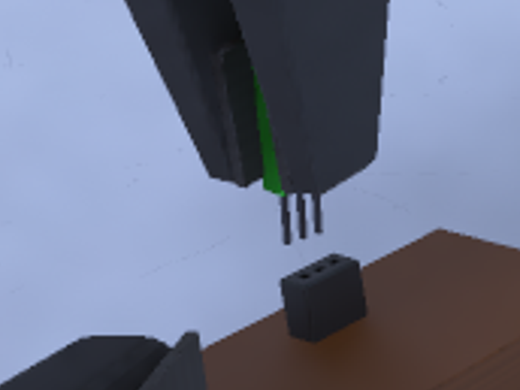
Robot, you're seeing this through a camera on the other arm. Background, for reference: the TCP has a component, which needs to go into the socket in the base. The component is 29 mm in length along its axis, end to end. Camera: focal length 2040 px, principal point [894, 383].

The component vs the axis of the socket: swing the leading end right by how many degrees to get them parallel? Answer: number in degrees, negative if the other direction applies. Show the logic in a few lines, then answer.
Leading end at [303, 238]
10 mm back along its center line: [297, 166]
If it were straight, that would be at [290, 167]
The difference has a component of 7.4 px right
At about 8.01 px/mm, that's 7.4 / 8.01 = 0.9 mm
Its upper end leans asin(0.9 / 10) = 5° that way, so its leading end points left
Answer: 5
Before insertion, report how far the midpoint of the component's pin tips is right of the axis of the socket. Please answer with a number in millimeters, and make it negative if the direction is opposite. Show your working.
Leading end at [303, 238], socket at [319, 268]
Gap along the axis ≈ 4.5 mm
Pushed straight in, it lands at [308, 269]
Its miss has a component of 10.2 px left
Scale that way ≈ 7.8 px/mm
Offset = 10.2 / 7.8 = 1.3 mm
Answer: -1.3
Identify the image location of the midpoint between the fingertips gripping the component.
[294, 173]
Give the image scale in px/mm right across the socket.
7.8
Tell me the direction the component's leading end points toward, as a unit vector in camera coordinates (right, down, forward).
[-0.06, 0.90, 0.44]
